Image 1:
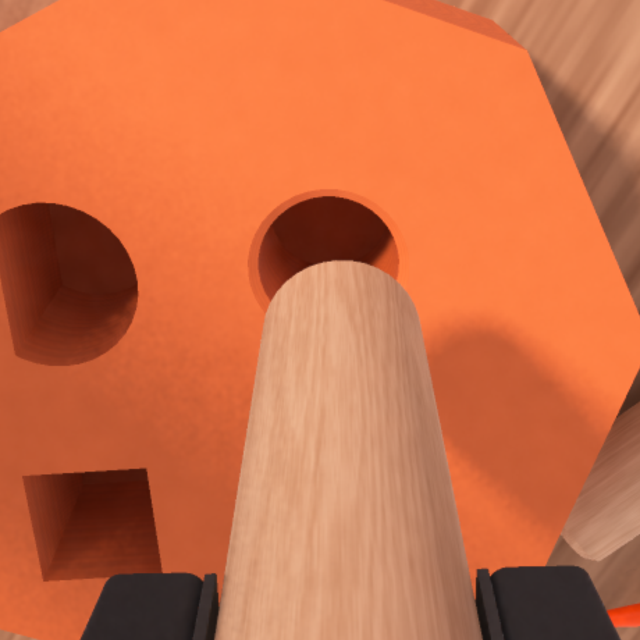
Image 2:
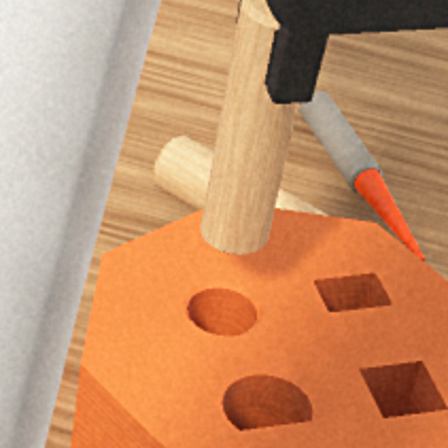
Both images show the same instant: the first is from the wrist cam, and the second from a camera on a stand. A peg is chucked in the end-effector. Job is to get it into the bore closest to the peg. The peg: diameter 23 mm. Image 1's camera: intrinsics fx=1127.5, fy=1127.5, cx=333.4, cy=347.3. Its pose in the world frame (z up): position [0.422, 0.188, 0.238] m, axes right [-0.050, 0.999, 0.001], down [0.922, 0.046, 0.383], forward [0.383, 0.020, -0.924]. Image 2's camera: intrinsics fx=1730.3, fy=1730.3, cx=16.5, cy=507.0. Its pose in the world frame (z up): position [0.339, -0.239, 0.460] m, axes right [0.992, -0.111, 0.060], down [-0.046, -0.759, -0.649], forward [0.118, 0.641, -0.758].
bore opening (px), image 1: (328, 268)
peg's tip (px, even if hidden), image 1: (341, 330)
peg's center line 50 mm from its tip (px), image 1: (345, 504)
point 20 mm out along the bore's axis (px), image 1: (328, 308)
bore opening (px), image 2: (223, 308)
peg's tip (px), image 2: (233, 236)
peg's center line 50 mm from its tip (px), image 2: (258, 113)
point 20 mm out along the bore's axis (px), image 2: (231, 264)
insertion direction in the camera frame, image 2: [-0.06, 0.65, 0.76]
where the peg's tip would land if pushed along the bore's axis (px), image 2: (219, 304)
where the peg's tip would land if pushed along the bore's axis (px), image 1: (340, 264)
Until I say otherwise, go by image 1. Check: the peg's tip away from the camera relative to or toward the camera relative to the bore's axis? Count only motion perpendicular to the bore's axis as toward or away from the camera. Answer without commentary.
toward
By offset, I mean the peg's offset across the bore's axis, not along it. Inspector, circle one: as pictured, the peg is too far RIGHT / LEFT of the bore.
Right
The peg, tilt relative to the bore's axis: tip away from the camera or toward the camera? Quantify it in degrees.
0 degrees
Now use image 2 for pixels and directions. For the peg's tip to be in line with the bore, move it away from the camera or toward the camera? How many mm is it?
toward, 1.7 mm
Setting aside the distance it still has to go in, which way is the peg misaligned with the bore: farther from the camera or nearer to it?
Farther
